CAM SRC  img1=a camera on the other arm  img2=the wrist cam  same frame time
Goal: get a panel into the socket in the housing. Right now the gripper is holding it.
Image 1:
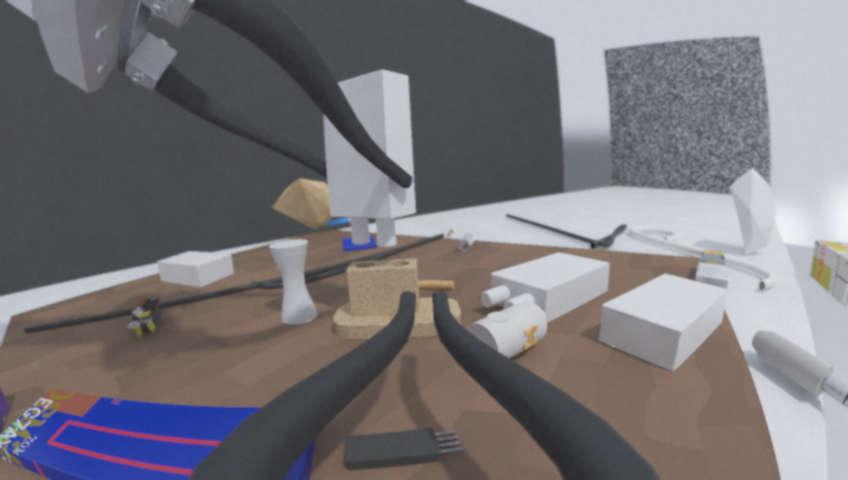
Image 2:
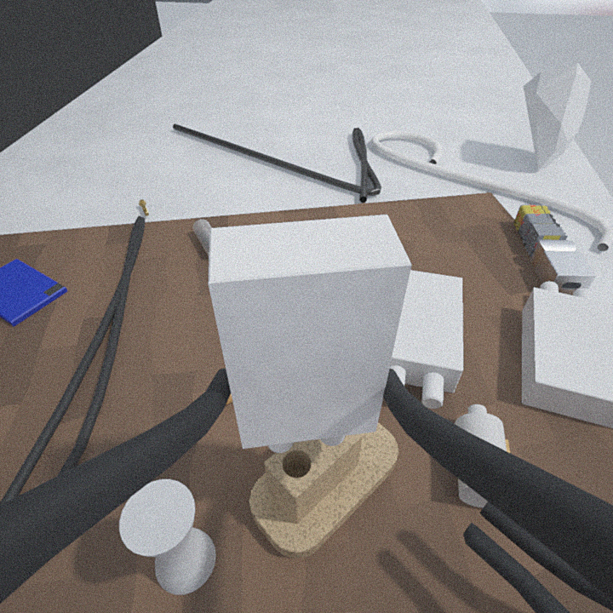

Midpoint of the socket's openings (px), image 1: x=382, y=264
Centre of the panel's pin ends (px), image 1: x=373, y=244
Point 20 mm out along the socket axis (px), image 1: x=379, y=223
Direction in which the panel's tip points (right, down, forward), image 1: [0.05, 0.98, 0.20]
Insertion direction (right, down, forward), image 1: [0.05, 0.98, 0.20]
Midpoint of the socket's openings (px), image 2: x=314, y=447
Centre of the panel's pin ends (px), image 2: x=306, y=437
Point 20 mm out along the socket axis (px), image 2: x=315, y=416
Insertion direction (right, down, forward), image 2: [0.00, 0.71, 0.70]
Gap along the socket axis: 10.0 mm
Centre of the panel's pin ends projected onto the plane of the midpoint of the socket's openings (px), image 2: x=306, y=452
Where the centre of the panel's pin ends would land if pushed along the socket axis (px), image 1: x=375, y=264
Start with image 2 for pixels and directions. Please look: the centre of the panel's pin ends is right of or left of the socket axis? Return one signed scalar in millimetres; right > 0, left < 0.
-3.0
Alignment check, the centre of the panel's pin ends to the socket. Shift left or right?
Right
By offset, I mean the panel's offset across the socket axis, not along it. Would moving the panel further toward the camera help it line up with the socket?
No
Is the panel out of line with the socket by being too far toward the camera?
Yes
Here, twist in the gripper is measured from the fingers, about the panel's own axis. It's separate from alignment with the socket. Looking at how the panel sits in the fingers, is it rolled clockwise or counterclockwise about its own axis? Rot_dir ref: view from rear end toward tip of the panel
Counterclockwise
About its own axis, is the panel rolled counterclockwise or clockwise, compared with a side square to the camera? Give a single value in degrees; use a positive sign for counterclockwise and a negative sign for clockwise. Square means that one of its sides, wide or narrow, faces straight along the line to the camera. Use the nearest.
+8
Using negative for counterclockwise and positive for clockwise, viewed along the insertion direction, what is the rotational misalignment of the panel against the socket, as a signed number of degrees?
+35°
